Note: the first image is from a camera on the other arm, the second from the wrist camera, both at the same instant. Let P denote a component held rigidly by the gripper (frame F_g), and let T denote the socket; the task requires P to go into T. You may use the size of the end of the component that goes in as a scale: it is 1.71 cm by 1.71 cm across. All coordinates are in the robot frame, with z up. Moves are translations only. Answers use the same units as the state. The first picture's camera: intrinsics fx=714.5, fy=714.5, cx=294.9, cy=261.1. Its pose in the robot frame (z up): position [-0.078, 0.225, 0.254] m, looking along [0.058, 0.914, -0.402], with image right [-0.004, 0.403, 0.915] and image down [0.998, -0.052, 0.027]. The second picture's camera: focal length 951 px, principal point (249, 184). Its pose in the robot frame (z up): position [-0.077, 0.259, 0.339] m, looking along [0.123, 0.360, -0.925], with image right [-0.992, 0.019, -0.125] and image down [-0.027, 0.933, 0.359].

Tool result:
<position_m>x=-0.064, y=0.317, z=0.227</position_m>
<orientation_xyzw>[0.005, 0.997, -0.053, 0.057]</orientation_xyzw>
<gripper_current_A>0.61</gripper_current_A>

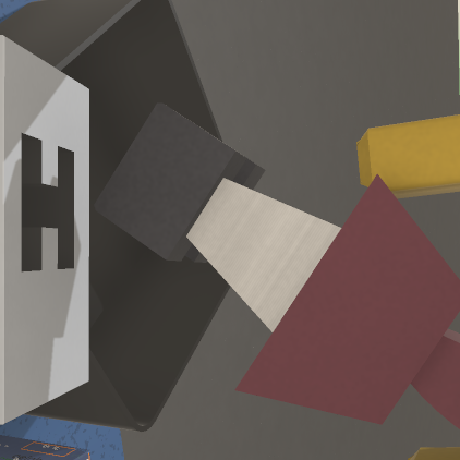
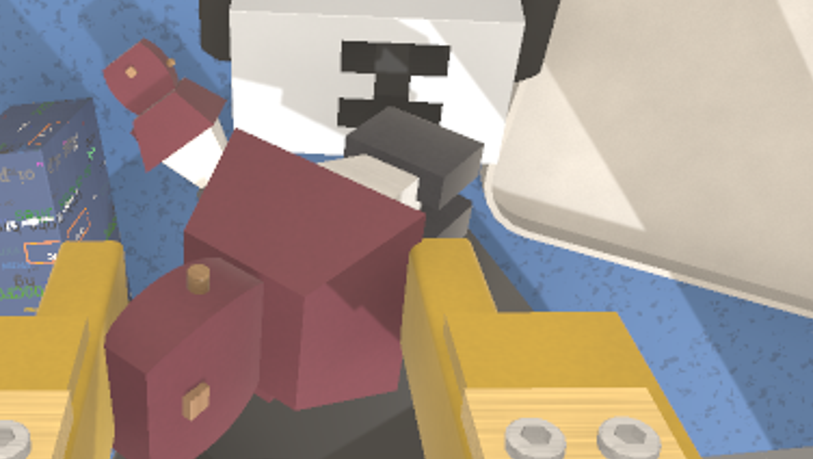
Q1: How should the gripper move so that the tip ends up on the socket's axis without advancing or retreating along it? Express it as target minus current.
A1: x=0.006, y=-0.007, z=0.002
